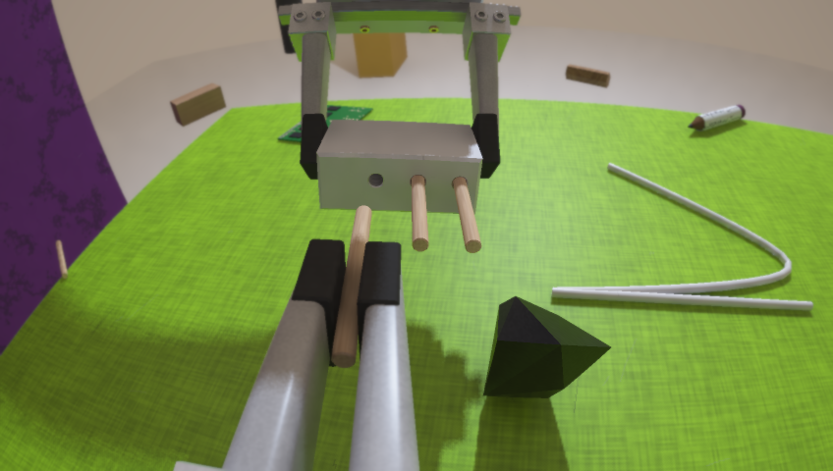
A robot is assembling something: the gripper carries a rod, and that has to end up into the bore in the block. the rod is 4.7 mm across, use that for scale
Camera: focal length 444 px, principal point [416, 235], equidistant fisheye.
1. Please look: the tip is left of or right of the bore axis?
Left
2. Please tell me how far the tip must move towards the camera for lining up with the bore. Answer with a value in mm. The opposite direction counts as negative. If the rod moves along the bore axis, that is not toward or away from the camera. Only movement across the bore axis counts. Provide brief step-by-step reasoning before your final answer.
Tip at [364, 211], bore at [375, 180]
Gap along the axis ≈ 29.9 mm
Pushed straight in, it lands at [371, 168]
Its miss has a component of 11.0 px towards the camera
Scale that way ≈ 2.55 px/mm
Offset = 11.0 / 2.55 = 4.3 mm
Answer: -4.3
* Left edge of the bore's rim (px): [368, 179]
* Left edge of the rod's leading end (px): [356, 210]
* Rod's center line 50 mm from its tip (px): [346, 338]
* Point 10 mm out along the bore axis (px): [373, 193]
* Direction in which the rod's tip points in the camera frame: [-0.02, -0.55, 0.83]
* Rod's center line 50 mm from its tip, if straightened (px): [344, 338]
